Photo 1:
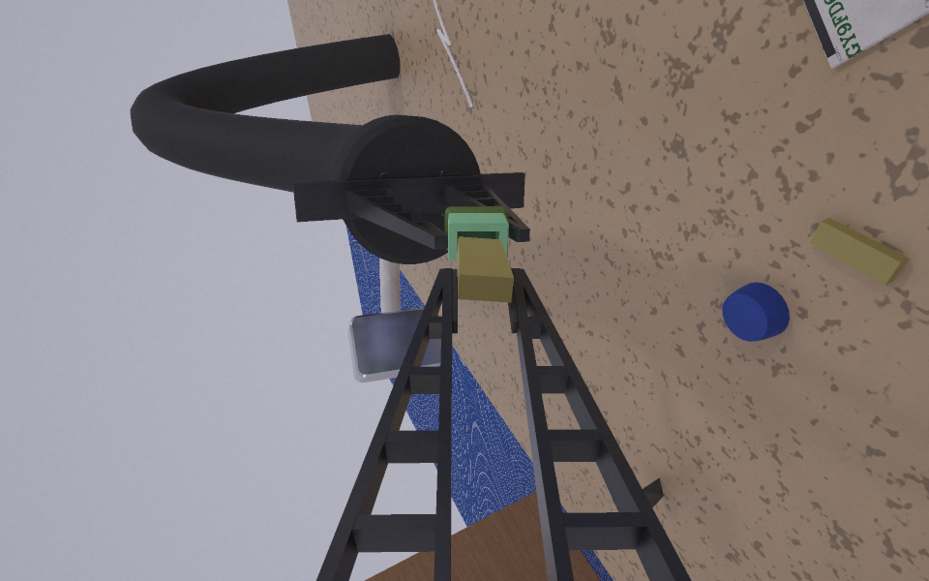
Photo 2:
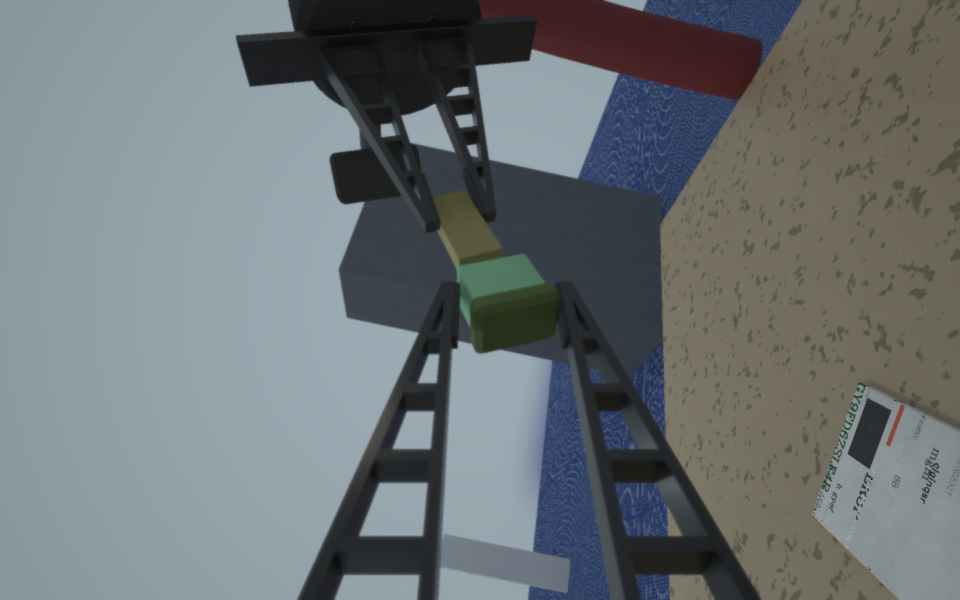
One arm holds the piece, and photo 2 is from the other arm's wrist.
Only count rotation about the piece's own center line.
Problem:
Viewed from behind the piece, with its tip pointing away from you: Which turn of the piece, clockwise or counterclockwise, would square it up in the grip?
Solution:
counterclockwise
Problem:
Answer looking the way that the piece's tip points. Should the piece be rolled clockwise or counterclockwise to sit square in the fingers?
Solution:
counterclockwise
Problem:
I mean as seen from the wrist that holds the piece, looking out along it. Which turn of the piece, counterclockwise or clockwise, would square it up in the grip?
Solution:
counterclockwise
